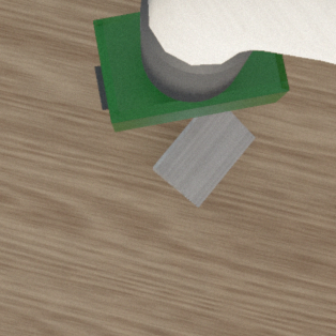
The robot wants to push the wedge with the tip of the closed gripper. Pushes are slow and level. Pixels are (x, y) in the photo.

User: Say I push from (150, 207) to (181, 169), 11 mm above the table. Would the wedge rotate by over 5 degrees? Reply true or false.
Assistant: false
